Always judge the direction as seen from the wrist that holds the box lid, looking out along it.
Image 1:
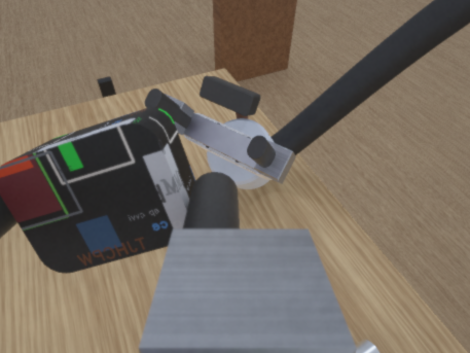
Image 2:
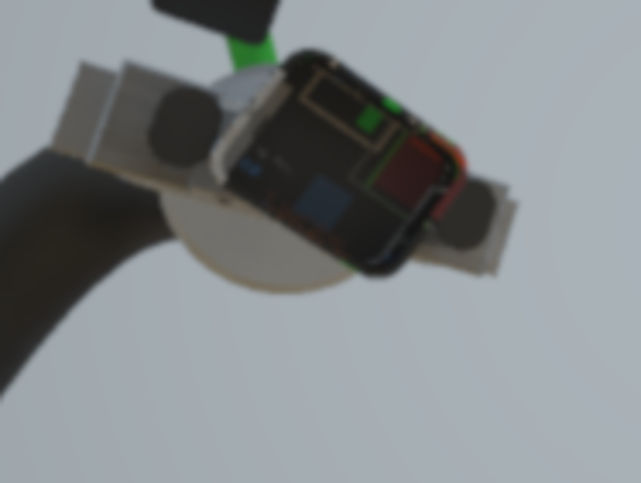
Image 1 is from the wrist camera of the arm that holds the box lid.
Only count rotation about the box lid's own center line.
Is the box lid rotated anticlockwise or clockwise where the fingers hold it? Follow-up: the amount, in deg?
17° anticlockwise
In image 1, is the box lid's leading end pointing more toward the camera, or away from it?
away
